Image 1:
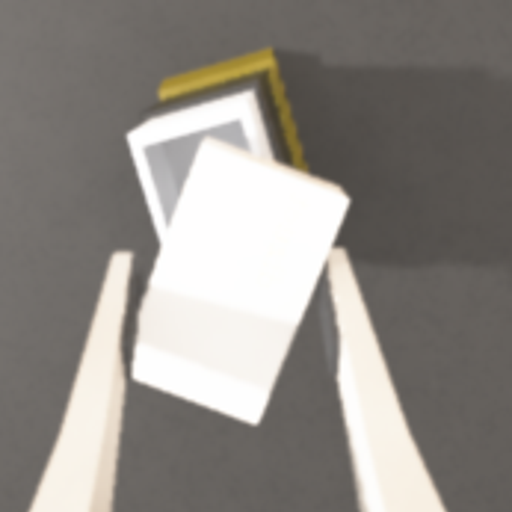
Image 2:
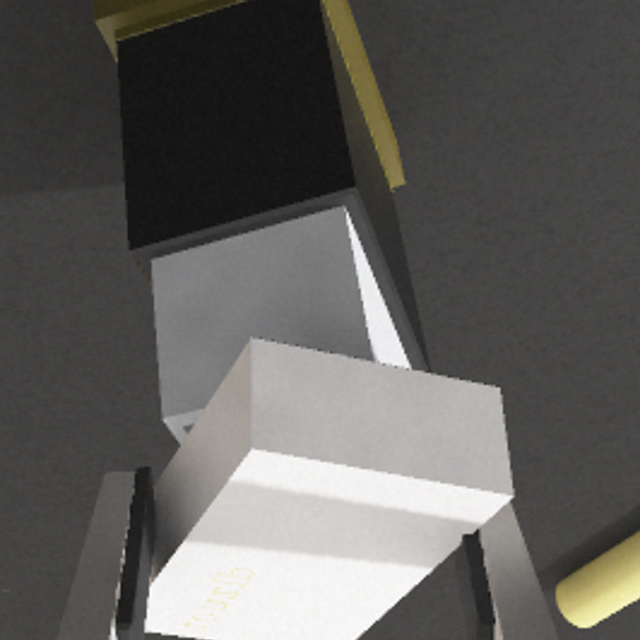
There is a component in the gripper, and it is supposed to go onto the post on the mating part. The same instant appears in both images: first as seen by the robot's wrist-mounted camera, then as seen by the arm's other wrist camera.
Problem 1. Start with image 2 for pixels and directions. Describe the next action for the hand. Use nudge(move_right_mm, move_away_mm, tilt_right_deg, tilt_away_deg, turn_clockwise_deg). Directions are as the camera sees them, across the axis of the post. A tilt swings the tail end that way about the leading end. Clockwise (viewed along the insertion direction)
nudge(2.2, 9.7, 6, -1, -38)
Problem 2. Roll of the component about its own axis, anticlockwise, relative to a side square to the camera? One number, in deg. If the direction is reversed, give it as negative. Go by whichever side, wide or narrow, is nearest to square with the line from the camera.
-22
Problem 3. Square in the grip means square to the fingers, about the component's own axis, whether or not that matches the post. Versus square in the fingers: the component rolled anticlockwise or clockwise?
Clockwise
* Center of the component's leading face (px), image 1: (230, 267)
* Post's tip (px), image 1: (216, 218)
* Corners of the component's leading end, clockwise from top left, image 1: (205, 136), (338, 186), (253, 393), (125, 345)
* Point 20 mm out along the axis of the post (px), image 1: (205, 245)
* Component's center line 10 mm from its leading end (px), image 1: (230, 281)
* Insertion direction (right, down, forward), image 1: [0.13, -0.15, 0.98]
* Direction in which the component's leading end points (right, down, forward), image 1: [0.03, -0.12, 0.99]
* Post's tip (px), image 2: (317, 480)
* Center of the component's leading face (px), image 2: (296, 462)
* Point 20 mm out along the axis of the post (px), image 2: (339, 629)
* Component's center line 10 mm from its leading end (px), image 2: (298, 540)
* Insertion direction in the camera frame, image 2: [-0.10, -0.78, 0.62]
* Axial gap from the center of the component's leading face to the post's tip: 2.8 mm
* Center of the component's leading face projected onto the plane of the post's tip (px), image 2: (294, 442)
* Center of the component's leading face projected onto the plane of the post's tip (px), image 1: (231, 263)
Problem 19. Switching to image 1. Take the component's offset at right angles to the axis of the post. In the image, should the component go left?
Yes
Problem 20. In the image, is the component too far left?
No
